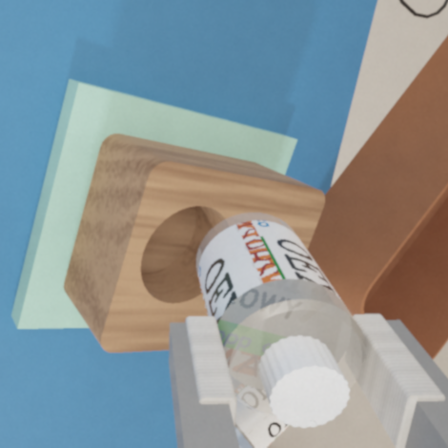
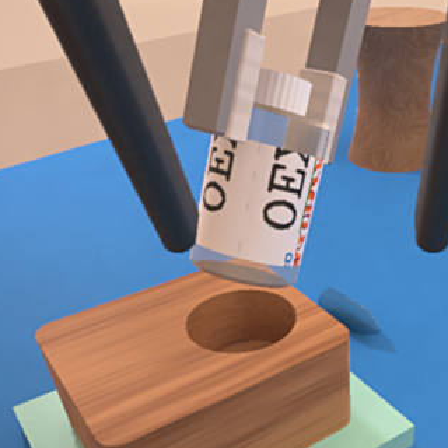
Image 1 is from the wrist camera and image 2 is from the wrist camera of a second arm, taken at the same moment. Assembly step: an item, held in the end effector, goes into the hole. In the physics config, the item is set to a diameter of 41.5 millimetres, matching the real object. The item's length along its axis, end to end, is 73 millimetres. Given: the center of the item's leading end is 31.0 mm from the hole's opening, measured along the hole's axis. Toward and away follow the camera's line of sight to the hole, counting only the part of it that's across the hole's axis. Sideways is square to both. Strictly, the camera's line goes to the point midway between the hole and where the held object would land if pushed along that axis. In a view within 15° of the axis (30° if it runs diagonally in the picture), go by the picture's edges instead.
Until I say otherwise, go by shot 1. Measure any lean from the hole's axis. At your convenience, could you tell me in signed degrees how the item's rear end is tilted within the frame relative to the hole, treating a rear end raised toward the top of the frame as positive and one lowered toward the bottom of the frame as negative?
-17.4°
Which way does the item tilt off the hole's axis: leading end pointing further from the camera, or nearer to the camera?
further
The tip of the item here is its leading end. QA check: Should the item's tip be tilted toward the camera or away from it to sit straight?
The tip should be tilted 20.2° toward the camera.
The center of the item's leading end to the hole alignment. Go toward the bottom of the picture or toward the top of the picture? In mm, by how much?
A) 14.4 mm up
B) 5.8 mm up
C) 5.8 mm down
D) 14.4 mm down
D
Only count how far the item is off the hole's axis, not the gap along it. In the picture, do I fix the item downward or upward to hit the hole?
Fix it downward in the picture.
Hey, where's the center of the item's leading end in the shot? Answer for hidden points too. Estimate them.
(247, 257)
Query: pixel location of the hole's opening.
(188, 256)
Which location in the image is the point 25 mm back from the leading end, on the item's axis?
(263, 293)
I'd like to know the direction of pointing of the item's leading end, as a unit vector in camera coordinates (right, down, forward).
[-0.01, -0.37, 0.93]
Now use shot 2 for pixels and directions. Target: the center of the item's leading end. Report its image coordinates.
(242, 273)
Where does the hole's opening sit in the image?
(241, 319)
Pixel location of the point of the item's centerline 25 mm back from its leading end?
(256, 210)
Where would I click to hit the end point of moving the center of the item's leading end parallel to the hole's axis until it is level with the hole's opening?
(251, 337)
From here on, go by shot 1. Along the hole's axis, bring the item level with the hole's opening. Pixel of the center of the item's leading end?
(203, 227)
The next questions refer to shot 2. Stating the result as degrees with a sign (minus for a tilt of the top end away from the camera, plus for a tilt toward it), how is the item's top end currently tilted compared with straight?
-18.6°
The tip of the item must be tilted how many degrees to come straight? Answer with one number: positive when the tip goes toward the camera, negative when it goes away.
-18.6°
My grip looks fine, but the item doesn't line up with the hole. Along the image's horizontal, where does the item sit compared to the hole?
To the right of it.
